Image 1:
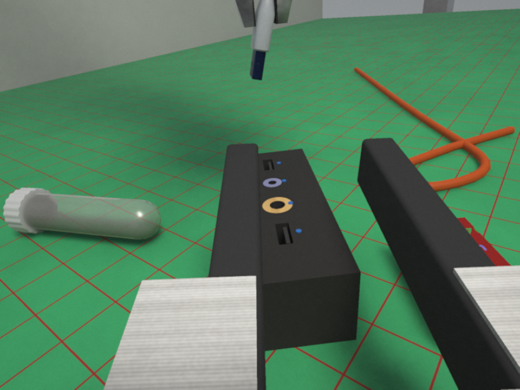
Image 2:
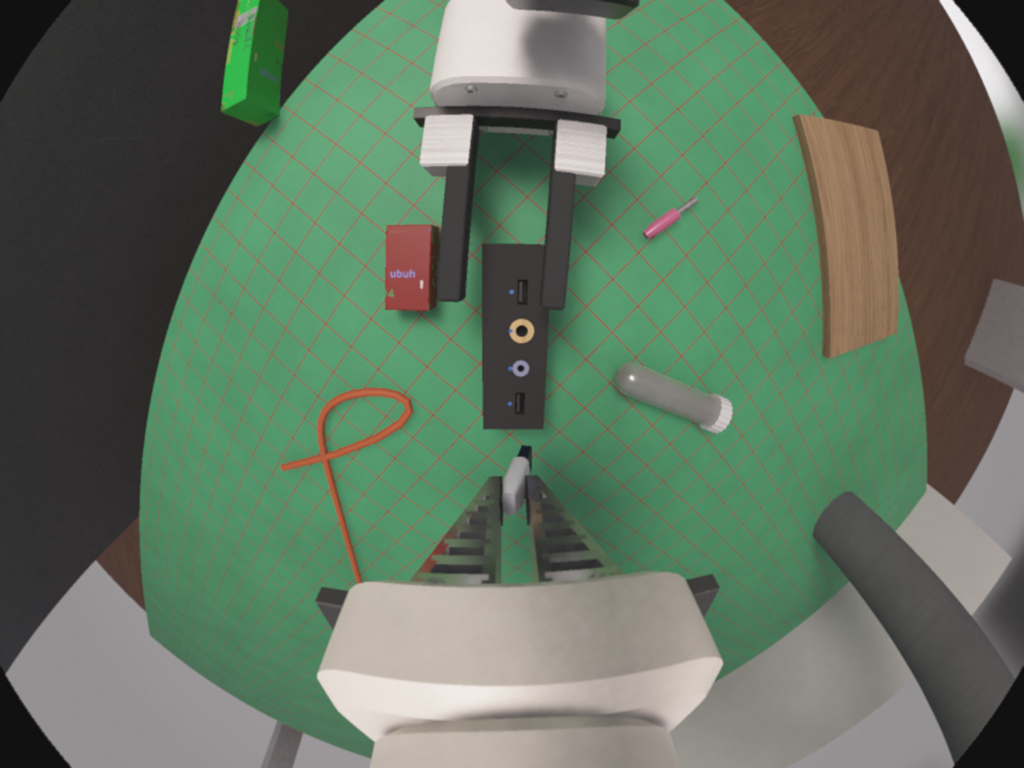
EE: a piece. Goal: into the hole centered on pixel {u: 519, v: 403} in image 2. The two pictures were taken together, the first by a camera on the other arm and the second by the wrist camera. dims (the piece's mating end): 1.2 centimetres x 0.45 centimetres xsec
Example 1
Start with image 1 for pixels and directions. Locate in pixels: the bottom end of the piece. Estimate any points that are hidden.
(255, 77)

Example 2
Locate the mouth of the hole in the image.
(268, 164)

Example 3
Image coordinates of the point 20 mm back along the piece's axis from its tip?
(262, 29)

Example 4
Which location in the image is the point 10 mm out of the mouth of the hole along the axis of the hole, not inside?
(266, 145)

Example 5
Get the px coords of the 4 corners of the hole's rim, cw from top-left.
(262, 160), (271, 159), (274, 169), (264, 170)

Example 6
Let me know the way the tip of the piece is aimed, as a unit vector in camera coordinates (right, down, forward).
[-0.15, 0.89, 0.44]

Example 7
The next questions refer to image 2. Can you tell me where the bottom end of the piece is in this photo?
(526, 456)

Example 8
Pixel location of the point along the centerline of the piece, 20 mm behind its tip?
(516, 484)

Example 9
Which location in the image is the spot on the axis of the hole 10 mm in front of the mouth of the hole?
(520, 411)

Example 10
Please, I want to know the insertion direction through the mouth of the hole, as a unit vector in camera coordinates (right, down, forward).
[-0.01, -0.34, 0.94]

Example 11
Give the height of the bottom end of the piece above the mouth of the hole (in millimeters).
40.4 mm

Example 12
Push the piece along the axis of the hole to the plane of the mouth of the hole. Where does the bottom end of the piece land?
(523, 417)

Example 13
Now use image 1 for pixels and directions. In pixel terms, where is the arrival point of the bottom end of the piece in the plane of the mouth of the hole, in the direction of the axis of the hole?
(263, 158)

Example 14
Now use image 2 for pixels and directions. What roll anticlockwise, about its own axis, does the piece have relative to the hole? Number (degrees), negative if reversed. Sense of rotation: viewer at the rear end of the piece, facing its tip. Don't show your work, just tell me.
3

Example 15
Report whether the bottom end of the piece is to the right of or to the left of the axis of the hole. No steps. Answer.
Right

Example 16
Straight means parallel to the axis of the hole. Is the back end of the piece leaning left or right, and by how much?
Left, 15°

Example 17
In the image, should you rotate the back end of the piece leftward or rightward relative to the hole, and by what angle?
Rightward, 15°

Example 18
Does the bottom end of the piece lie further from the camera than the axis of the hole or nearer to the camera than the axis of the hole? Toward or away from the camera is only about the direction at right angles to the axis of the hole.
Further

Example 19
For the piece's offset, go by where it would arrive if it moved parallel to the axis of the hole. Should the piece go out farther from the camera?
No

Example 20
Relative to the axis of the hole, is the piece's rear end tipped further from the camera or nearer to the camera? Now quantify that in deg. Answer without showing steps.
Further, 1 degree
